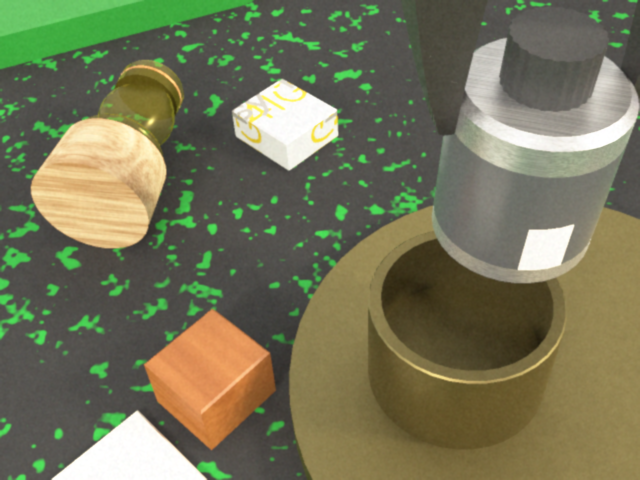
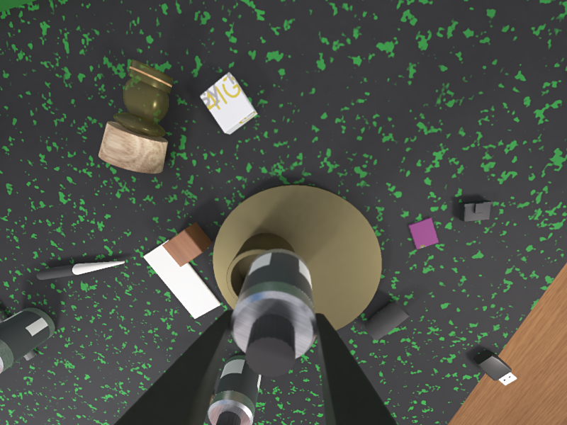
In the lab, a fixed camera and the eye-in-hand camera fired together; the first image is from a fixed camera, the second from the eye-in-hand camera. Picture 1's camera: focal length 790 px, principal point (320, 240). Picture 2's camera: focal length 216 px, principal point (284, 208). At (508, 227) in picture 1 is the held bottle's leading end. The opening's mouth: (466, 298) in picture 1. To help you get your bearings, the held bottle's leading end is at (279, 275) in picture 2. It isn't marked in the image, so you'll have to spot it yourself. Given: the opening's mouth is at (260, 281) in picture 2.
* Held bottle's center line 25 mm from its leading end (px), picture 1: (527, 153)
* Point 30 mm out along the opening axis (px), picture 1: (479, 214)
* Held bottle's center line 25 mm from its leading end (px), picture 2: (276, 301)
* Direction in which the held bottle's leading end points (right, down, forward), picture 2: [0.04, -0.26, 0.97]
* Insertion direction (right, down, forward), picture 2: [0.08, -0.24, 0.97]
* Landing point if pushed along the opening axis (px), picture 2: (280, 267)
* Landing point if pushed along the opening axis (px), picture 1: (503, 253)
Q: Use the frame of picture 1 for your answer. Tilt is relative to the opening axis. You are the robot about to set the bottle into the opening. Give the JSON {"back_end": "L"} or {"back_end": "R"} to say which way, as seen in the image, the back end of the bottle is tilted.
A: {"back_end": "R"}
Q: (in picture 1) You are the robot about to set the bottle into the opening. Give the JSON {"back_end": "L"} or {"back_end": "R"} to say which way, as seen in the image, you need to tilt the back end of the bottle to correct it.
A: {"back_end": "L"}
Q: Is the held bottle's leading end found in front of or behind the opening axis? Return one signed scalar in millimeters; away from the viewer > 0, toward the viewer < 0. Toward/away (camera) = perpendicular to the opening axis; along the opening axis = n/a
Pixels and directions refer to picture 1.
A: 17
